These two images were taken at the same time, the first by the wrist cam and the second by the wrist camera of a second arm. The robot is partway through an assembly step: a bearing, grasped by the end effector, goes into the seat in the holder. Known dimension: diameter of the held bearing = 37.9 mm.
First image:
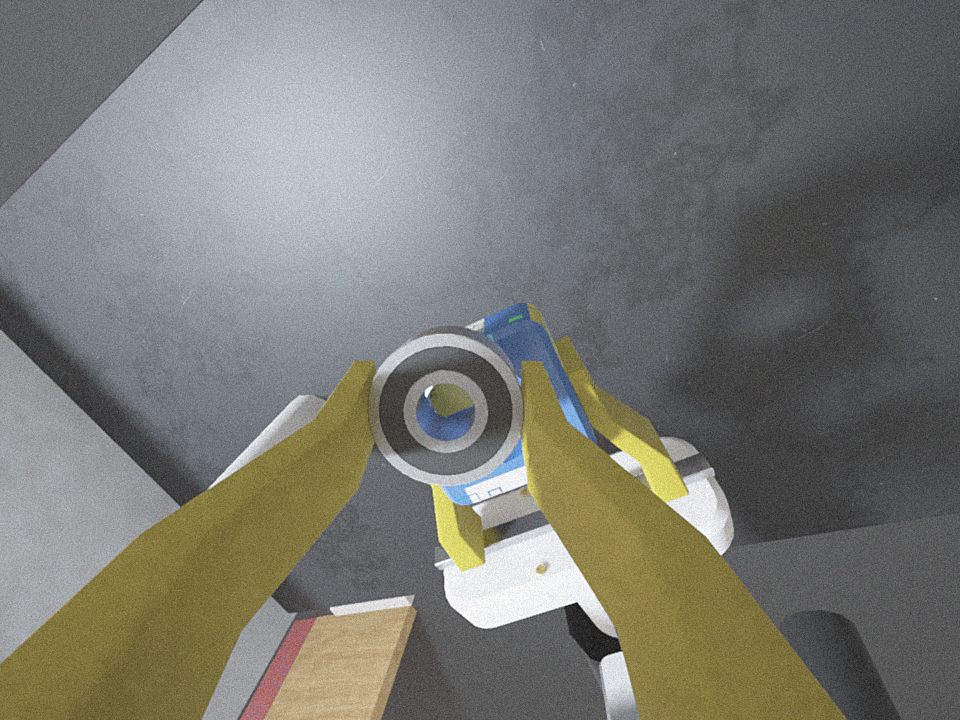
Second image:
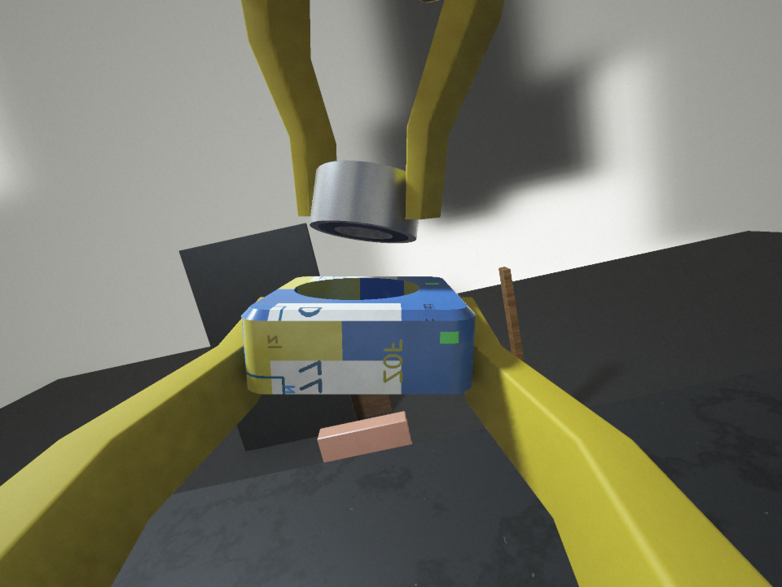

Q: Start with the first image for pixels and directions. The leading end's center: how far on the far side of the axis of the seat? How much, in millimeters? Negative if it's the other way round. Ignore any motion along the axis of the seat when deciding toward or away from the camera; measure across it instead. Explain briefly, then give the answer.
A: The first image: leading end at (451, 392), seat at (481, 418)
The second image: leading end at (363, 233), seat at (357, 287)
Let g be the gap along the axis, d the offset away from the first image's camera, and s the offset to the right in the first image
s ≈ -9.8 mm
In the first image it looks -6.8 mm out along the axis: 0.52 g + 0.85 d + 0.05 s = -6.8
In the second image it looks 19.1 mm out along the axis: 0.98 g - 0.14 d - 0.1 s = 19.1
Solving: g = 16.0 mm, d = -17.2 mm
So: -17.2
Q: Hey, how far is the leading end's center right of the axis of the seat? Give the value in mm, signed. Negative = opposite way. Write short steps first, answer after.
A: Leading end at (451, 392), seat at (481, 418)
Gap along the axis ≈ 15.9 mm
Pushed straight in, it lands at (455, 369)
Its miss has a component of 30.7 px left
Scale that way ≈ 3.12 px/mm
Offset = 30.7 / 3.12 = 9.8 mm
So: -9.8
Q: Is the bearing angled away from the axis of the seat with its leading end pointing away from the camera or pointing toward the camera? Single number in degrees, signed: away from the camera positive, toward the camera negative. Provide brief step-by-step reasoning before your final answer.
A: If it were straight, the bearing would be seen about 28° from end-on
It's seen about 15° from end-on
Its back end leans 28 - 15 = 13° toward the camera, so its leading end points away from the camera
So: 13
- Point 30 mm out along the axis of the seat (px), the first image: (478, 477)
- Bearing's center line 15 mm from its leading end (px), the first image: (447, 407)
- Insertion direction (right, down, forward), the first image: [0.02, -0.40, 0.91]
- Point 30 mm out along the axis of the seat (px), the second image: (356, 187)
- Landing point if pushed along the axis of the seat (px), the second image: (364, 277)
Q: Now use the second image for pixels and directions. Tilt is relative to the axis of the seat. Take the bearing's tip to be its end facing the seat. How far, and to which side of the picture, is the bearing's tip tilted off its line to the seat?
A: 8° to the left
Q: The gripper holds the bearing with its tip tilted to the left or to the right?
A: The tip is tilted to the left.
